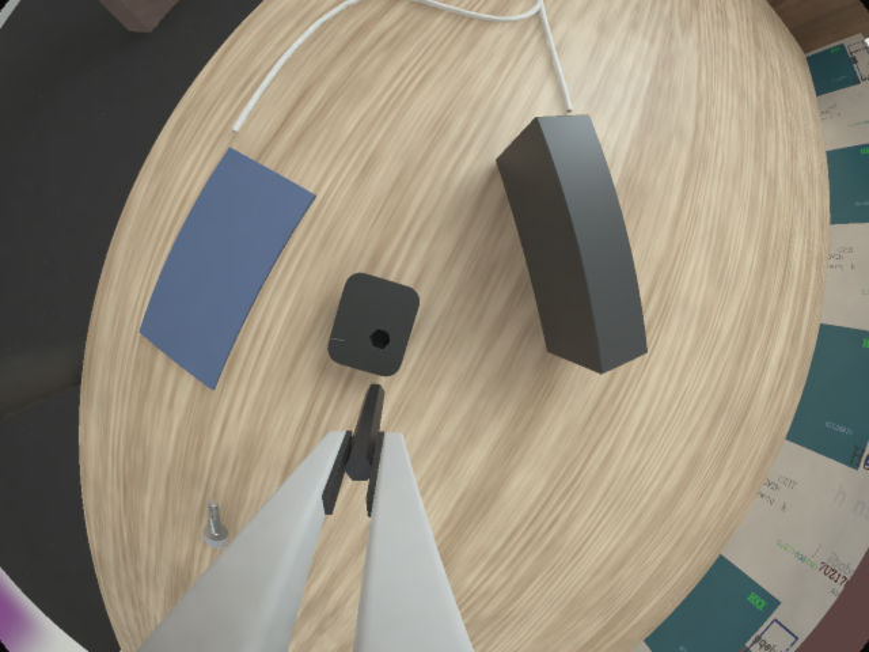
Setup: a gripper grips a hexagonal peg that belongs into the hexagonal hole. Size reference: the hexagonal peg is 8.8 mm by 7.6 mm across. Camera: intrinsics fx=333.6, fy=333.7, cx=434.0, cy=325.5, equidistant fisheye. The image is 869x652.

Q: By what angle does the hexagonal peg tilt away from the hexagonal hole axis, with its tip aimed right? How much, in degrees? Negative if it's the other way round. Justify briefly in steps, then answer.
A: Tip at [375, 391]
50 mm back along its center line: [364, 440]
If it were straight, that would be at [371, 438]
The difference has a component of 7.1 px left
At about 3.05 px/mm, that's 7.1 / 3.05 = 2.3 mm
Its rear end leans asin(2.3 / 50) = 3° that way, so its tip points right
Answer: 3
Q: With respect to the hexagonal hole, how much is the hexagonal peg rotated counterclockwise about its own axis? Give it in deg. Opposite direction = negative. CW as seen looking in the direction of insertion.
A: 17
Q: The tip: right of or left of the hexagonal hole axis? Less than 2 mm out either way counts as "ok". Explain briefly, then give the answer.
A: Tip at [375, 391], hexagonal hole at [380, 339]
Gap along the axis ≈ 6.6 mm
Pushed straight in, it lands at [376, 387]
Its miss has a component of 5.6 px left
Scale that way ≈ 2.08 px/mm
Offset = 5.6 / 2.08 = 2.7 mm
Answer: Left
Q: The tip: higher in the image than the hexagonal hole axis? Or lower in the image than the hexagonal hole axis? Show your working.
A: Tip at [375, 391], hexagonal hole at [380, 339]
Gap along the axis ≈ 6.6 mm
Pushed straight in, it lands at [376, 387]
Its miss has a component of 48.2 px down in the image
Scale that way ≈ 2.03 px/mm
Offset = 48.2 / 2.03 = 23.7 mm
Answer: Lower
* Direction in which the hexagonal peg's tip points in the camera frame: [-0.10, -0.13, 0.99]
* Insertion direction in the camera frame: [-0.14, -0.11, 0.98]
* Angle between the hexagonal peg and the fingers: 2°
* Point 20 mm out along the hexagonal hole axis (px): [379, 346]
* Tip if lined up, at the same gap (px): [379, 341]
